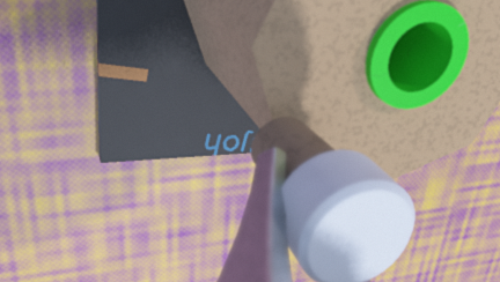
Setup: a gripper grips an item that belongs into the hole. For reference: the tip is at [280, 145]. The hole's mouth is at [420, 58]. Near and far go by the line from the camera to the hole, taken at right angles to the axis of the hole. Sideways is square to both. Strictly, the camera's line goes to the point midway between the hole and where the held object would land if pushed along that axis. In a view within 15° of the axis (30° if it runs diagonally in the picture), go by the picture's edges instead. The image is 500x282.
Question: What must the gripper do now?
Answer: Shift the item 28.4 mm toward the top of the picture and 12.3 mm away from the viewer. Then slide it straight in.
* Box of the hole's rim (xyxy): [388, 22, 452, 92]
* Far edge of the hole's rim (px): [440, 76]
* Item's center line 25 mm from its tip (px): [345, 221]
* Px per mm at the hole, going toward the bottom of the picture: 5.6
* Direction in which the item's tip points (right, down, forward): [-0.28, -0.45, 0.85]
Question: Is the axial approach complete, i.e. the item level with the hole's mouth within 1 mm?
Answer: Yes
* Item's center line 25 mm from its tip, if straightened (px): [345, 221]
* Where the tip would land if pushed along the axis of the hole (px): [280, 145]
